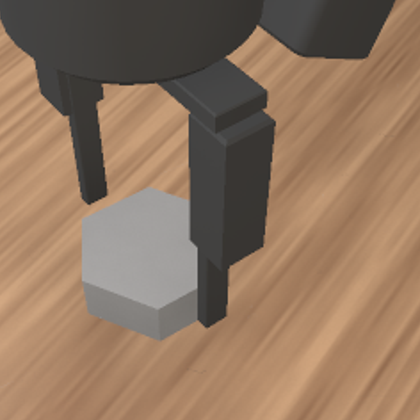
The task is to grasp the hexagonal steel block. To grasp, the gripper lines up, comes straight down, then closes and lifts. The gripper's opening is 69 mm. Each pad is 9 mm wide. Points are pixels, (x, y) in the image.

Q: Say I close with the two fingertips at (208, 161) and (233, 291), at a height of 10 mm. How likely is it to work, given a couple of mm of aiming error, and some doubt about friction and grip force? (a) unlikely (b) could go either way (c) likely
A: a
